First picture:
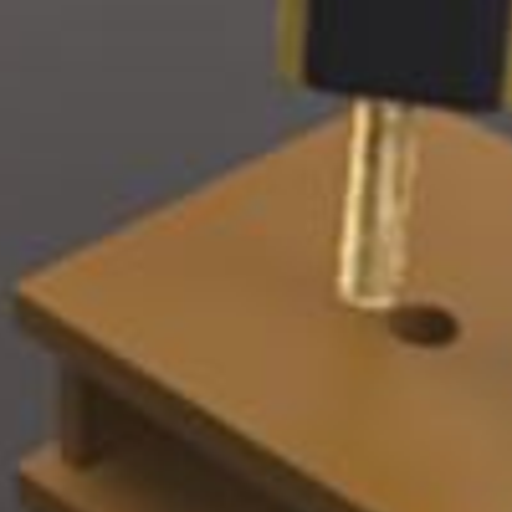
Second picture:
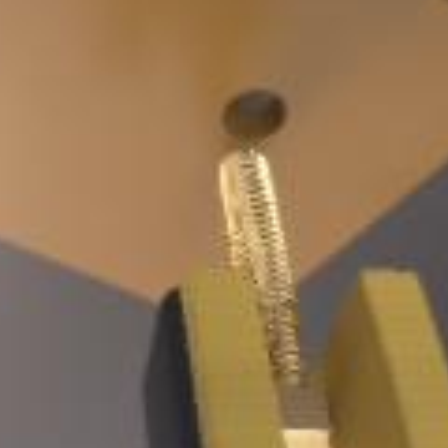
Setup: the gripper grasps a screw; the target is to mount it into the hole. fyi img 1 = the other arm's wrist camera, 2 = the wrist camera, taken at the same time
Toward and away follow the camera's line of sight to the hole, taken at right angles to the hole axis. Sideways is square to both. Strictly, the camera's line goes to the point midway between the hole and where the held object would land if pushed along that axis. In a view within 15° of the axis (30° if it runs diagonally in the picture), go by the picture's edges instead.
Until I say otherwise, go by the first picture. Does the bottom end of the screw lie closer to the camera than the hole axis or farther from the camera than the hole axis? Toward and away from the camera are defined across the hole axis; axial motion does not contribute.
Farther
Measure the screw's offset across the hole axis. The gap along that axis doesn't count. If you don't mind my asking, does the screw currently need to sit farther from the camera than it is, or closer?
closer
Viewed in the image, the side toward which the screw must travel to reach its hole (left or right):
Right
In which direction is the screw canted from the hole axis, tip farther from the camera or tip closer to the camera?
Closer
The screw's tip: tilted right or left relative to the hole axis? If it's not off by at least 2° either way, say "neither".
neither
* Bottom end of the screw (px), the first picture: (368, 293)
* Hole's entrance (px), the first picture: (423, 325)
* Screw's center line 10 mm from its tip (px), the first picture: (380, 191)
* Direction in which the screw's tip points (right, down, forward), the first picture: [-0.06, 0.88, 0.47]
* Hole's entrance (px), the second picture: (254, 115)
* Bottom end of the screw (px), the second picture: (243, 166)
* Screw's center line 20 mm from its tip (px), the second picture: (269, 324)
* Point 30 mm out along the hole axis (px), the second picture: (326, 367)
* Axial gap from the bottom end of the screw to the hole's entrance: 2 mm
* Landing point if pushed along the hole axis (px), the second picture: (239, 153)
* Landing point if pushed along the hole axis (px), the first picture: (366, 311)
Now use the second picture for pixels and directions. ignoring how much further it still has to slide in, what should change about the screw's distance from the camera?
make it closer
